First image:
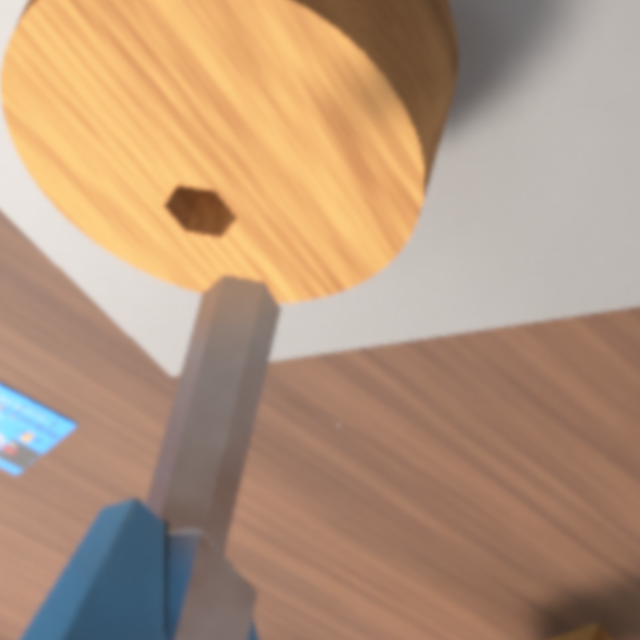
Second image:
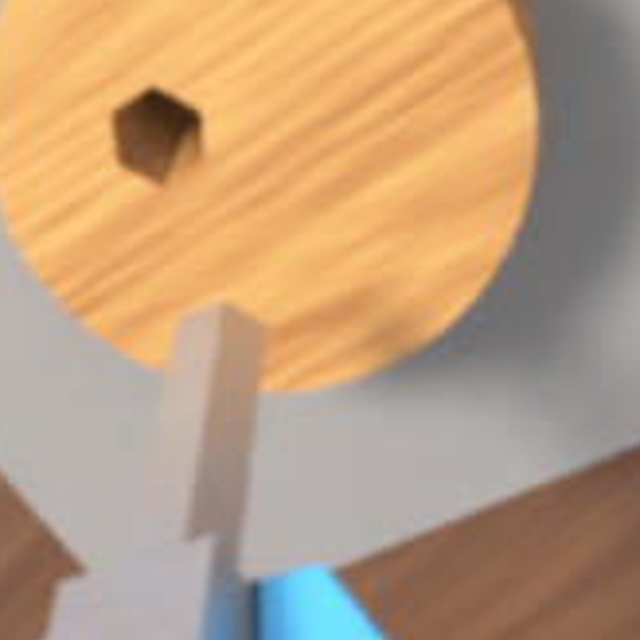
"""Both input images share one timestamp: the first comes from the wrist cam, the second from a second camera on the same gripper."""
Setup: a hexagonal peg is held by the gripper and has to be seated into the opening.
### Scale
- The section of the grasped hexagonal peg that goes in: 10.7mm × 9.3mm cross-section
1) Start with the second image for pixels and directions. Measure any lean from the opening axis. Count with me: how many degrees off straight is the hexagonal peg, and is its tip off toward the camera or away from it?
4 degrees, toward the camera.
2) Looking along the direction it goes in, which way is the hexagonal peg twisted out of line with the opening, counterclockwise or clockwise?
It's twisted 8° clockwise out of line.
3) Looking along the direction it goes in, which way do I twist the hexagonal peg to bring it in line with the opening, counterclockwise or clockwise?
Twist it 8° counterclockwise.
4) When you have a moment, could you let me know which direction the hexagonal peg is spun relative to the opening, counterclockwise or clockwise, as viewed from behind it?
Clockwise
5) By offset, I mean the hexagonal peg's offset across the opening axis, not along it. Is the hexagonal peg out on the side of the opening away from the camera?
Yes
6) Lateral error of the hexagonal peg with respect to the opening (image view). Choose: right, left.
Right
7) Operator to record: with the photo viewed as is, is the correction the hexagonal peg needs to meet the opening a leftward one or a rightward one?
Leftward
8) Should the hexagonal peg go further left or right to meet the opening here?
left
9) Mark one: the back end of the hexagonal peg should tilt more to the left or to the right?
left
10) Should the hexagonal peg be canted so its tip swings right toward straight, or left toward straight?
Right
